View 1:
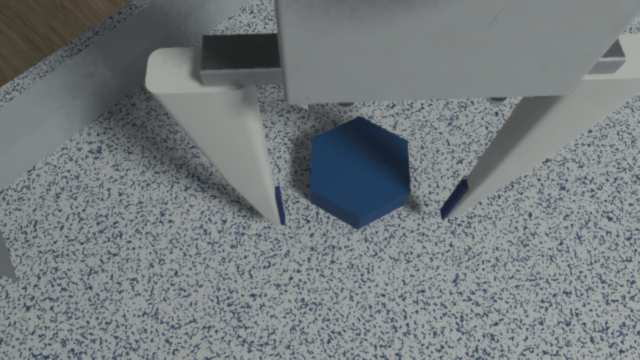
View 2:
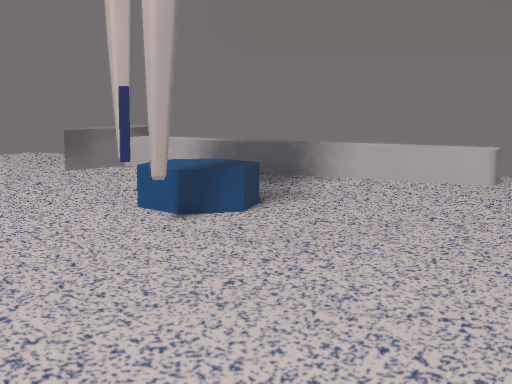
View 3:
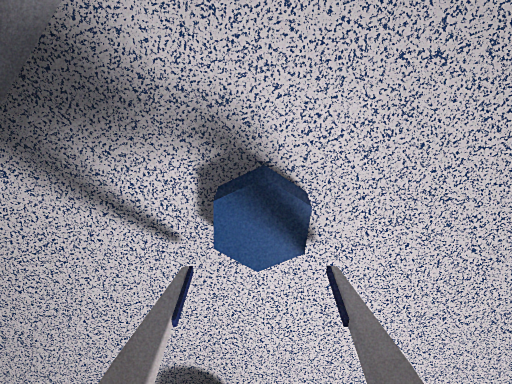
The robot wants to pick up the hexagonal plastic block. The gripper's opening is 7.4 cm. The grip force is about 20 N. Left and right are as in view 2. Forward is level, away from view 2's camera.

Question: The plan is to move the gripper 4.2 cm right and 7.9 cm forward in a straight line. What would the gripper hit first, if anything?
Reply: The hexagonal plastic block
